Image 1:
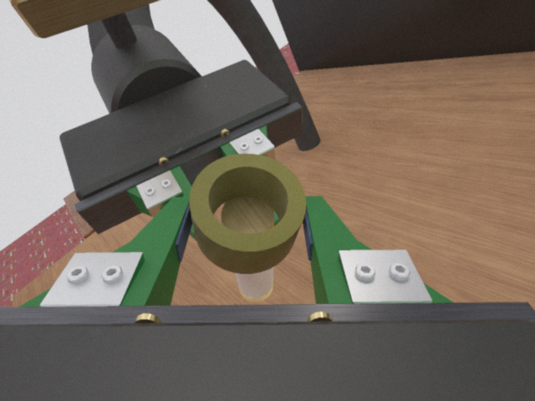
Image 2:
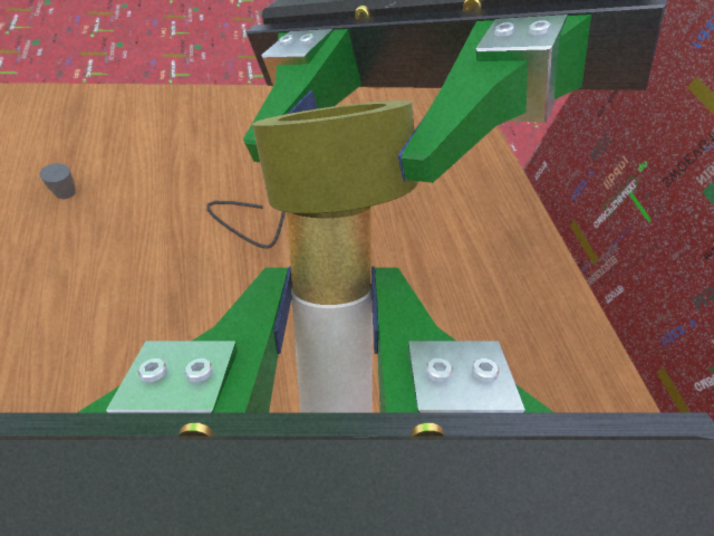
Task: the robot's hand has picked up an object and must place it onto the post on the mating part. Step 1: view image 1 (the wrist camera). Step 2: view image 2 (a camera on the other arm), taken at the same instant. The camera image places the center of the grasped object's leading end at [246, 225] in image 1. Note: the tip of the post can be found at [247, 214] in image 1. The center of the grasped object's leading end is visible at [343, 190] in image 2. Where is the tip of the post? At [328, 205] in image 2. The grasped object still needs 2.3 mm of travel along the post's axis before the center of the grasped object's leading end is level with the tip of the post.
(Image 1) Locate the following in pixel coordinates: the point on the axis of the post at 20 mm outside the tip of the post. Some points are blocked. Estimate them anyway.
[244, 186]
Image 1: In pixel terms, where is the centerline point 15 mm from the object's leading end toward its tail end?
[248, 204]
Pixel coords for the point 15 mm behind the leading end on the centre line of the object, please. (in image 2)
[334, 129]
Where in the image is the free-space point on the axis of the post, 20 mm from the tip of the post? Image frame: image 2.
[325, 119]
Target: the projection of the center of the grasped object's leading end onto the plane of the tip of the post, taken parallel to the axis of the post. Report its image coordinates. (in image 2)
[343, 199]
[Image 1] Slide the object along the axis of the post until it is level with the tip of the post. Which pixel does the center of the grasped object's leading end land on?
[246, 228]
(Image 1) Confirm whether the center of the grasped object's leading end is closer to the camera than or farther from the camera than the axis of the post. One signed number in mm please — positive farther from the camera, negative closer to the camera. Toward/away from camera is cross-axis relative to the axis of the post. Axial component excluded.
-6.0
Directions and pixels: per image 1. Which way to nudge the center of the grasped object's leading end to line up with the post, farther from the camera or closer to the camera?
farther
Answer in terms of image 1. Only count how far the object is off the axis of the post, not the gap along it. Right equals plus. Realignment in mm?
1.2 mm
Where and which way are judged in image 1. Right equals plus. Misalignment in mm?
-1.2 mm
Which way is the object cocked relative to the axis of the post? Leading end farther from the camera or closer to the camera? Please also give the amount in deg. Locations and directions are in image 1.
closer, 2°
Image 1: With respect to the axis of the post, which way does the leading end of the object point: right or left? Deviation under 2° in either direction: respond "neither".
left
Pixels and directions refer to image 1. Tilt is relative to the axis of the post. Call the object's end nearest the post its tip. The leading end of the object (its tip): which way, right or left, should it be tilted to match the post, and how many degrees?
Right, 6°
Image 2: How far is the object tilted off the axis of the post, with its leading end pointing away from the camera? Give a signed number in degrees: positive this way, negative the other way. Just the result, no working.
-1
